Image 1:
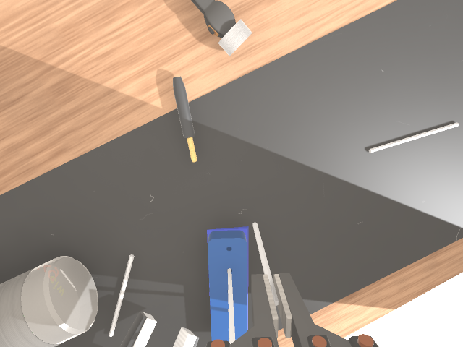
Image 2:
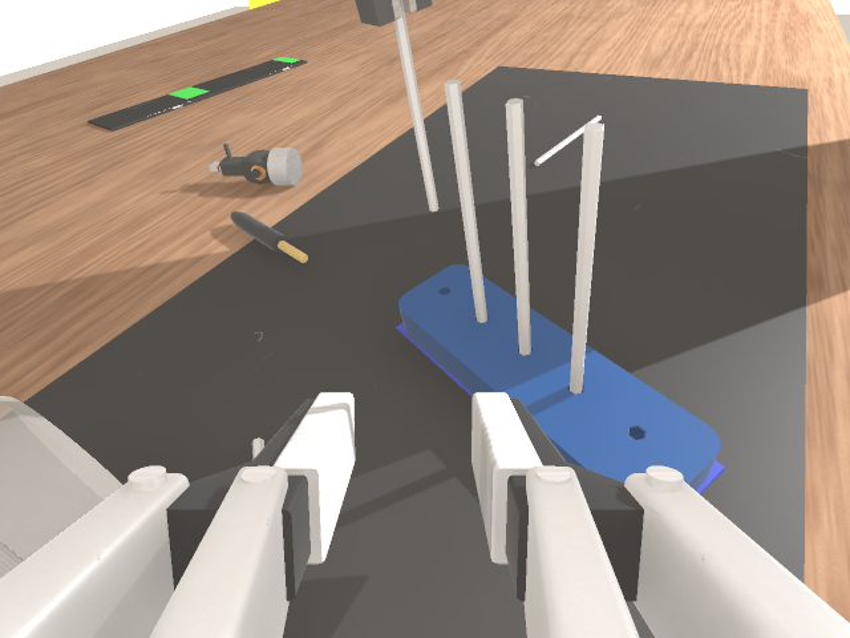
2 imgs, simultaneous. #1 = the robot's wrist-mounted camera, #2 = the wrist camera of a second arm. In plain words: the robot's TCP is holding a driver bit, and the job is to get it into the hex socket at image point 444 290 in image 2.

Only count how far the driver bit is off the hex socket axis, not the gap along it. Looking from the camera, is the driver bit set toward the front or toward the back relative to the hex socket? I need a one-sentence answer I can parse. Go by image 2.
It is set toward the back.
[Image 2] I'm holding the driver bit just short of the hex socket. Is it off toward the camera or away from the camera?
It's off away from the camera.
